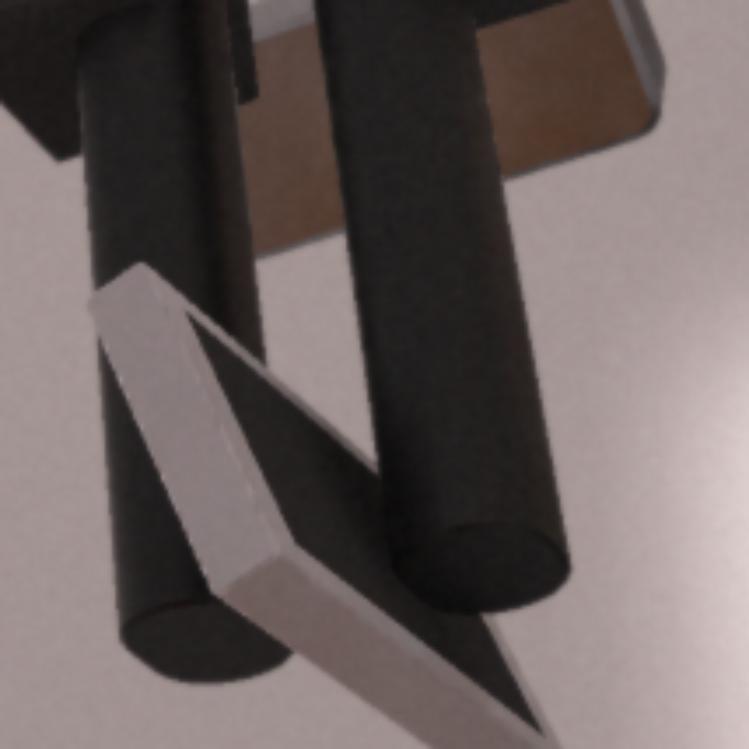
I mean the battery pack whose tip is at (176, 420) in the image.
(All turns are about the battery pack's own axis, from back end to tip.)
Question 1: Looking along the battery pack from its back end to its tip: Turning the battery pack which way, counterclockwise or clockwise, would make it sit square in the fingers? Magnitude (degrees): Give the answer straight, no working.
counterclockwise, 18 degrees
